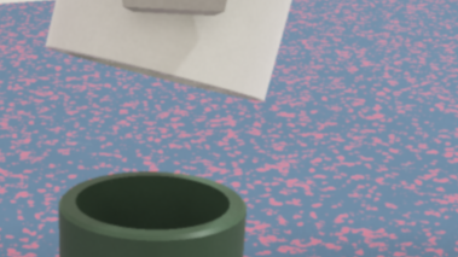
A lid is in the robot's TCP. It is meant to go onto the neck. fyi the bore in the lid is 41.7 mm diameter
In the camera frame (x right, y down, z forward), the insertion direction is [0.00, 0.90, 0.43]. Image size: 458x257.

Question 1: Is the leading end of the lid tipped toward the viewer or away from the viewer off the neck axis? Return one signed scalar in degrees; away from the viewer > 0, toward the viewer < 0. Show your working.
If it were straight, the lid would be seen about 76° from end-on
It's seen about 91° from end-on
Its tail end leans 91 - 76 = 15° away from the viewer, so its leading end points toward the viewer
Answer: -15

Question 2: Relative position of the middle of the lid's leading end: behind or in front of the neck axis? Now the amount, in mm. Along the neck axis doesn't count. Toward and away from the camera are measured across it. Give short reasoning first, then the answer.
Leading end at (154, 74), neck at (152, 200)
Gap along the axis ≈ 25.5 mm
Pushed straight on, it lands at (151, 191)
Its miss has a component of 9.0 px away from the viewer
Scale that way ≈ 1.63 px/mm
Offset = 9.0 / 1.63 = 5.5 mm
Answer: behind, 5.5 mm

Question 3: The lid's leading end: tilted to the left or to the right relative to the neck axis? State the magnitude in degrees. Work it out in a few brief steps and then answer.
Leading end at (154, 74)
10 mm back along its center line: (166, 26)
If it were straight, that would be at (155, 25)
The difference has a component of 11.0 px to the right
At about 4.95 px/mm, that's 11.0 / 4.95 = 2.2 mm
Its tail end leans asin(2.2 / 10) = 13° that way, so its leading end points to the left
Answer: left, 13°

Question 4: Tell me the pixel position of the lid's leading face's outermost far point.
(148, 75)

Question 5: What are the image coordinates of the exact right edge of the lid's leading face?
(263, 102)

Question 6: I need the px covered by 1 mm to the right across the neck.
4.7

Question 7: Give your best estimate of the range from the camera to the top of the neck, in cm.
21.5 cm

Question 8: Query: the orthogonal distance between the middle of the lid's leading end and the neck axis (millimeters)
5.5 mm
